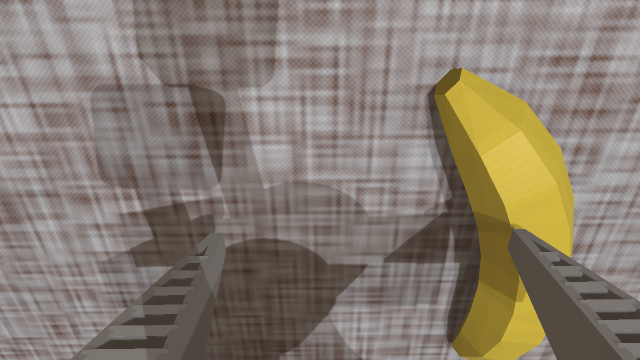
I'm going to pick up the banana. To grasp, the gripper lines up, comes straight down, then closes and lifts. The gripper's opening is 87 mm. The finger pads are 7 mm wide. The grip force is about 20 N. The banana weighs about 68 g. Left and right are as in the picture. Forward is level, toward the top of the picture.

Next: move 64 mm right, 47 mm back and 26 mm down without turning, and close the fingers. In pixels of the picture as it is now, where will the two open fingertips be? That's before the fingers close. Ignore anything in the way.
(404, 288) and (613, 285)

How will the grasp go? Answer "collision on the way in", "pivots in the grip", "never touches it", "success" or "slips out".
success

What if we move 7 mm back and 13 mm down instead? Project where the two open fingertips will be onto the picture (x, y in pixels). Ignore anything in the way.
(234, 234) and (490, 230)

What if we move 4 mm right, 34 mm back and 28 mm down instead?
(257, 261) and (473, 258)

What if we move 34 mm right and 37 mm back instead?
(334, 322) and (582, 319)
